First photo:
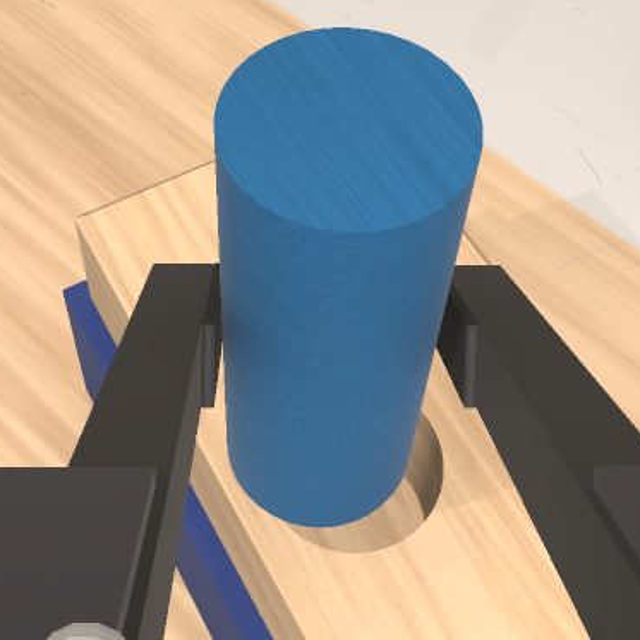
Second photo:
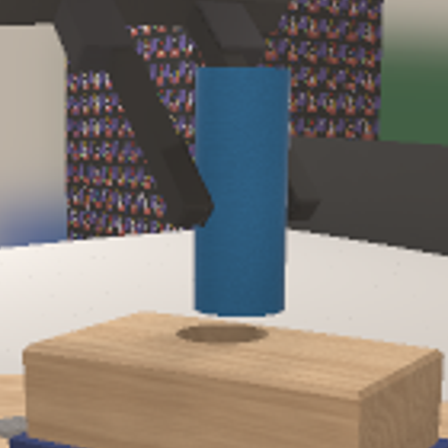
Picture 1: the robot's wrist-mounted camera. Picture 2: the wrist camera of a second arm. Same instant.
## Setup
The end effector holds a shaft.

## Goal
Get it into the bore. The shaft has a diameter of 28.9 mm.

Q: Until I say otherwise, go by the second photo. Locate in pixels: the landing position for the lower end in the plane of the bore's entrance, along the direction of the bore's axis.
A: [238, 332]

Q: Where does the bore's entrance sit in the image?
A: [222, 333]

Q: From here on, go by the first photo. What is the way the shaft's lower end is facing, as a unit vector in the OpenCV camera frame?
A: [-0.05, 0.64, 0.77]

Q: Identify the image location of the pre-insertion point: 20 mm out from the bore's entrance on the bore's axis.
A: [360, 405]

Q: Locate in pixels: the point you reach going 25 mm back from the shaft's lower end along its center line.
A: [326, 358]

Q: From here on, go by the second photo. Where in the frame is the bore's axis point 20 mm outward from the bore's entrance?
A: [222, 271]

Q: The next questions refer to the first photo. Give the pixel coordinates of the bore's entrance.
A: [352, 461]

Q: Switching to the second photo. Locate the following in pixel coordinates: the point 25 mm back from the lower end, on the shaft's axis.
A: [240, 230]

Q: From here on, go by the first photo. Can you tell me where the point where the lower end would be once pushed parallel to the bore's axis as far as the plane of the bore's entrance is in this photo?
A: [317, 458]

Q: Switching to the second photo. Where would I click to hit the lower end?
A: [238, 308]

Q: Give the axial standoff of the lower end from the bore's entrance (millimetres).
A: 7.8

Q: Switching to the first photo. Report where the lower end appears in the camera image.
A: [319, 437]

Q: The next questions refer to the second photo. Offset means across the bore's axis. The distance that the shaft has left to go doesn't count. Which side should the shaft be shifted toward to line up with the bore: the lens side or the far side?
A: the lens side

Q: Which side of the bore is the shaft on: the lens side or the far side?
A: the far side

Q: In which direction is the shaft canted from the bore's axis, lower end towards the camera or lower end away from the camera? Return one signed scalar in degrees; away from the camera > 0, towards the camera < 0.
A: 1

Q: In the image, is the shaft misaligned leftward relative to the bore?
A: No

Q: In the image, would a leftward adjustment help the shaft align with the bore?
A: Yes
